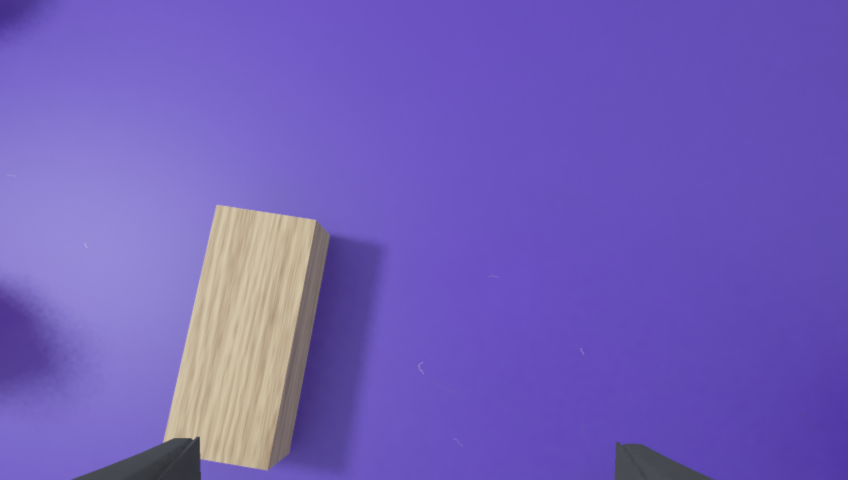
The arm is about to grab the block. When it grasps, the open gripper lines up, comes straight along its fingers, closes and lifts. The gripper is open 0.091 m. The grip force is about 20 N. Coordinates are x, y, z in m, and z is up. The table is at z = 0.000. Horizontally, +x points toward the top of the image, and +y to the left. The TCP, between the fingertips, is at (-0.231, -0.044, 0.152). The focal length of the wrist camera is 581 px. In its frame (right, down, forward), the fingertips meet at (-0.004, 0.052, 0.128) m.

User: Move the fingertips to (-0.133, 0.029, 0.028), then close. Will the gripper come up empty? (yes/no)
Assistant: yes

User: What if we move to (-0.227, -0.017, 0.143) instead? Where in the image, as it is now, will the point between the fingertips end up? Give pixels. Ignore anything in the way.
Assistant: (294, 446)

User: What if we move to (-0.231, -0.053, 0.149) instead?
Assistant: (445, 471)
